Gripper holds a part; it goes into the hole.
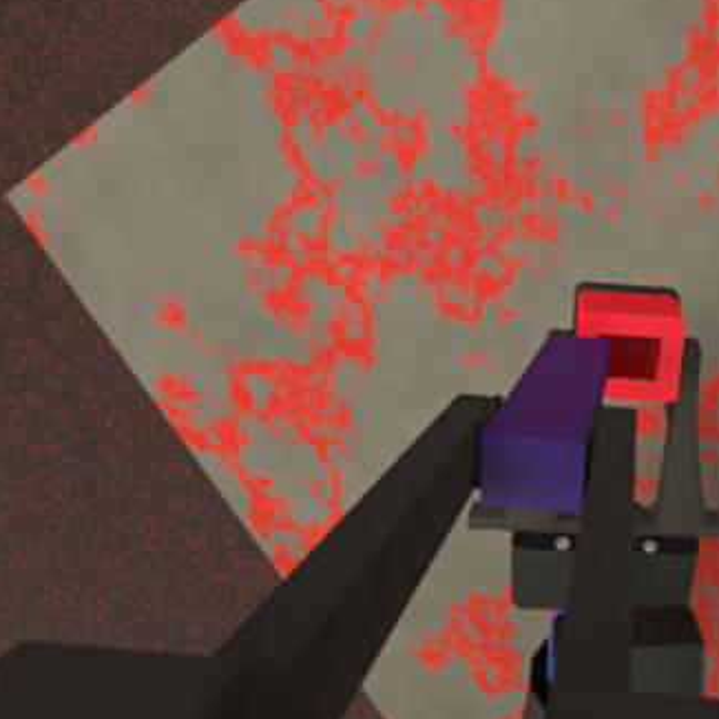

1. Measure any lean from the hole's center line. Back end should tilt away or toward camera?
away
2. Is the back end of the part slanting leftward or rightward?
It slants leftward.
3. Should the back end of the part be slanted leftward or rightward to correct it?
It should be slanted rightward.
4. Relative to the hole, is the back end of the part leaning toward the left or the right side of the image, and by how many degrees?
Toward the left side, 4 degrees
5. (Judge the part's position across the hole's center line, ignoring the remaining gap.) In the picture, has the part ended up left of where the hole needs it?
Yes
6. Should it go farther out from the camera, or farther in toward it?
Farther out from the camera, 1.6 mm.
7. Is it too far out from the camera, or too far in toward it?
Too far in toward the camera, 1.6 mm.
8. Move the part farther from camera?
Yes
